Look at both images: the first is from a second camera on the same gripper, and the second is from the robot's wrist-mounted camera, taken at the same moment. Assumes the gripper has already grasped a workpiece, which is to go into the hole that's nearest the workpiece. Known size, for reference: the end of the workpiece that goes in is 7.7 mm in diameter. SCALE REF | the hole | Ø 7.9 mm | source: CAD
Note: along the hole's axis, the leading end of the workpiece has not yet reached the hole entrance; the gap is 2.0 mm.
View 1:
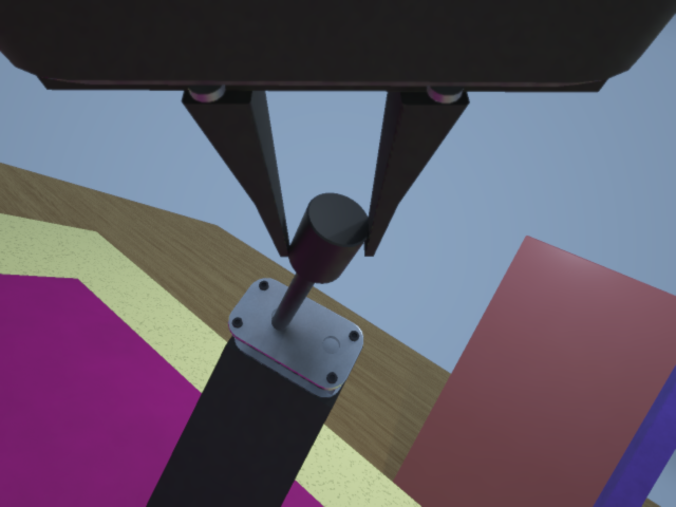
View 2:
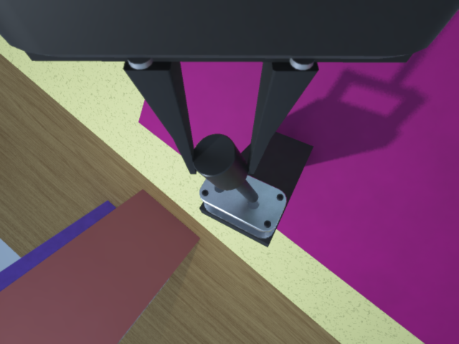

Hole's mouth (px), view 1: (280,315)
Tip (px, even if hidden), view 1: (279,322)
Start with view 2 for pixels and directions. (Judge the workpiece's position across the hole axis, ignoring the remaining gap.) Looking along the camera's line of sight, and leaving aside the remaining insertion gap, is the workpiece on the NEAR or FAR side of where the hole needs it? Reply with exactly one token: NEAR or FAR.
FAR
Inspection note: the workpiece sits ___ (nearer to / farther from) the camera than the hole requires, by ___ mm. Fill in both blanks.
Farther from, 3.9 mm
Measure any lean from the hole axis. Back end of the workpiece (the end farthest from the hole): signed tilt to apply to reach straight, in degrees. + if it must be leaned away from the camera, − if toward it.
7°
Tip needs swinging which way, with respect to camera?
Toward the camera.
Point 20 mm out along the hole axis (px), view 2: (254,193)
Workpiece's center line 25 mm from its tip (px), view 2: (243,187)
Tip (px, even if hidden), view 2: (252,197)
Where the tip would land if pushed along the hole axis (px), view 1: (279,324)
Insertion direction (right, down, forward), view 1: [-0.10, 0.50, 0.86]
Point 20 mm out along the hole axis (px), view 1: (279,299)
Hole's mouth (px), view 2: (253,203)
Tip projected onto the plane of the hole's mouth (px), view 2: (252,198)
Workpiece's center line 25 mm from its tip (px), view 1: (294,297)
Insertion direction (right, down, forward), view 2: [0.07, 0.44, 0.89]
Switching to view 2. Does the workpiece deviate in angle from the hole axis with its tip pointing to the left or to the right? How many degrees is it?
Right, 13 deg
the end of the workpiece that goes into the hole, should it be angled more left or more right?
left
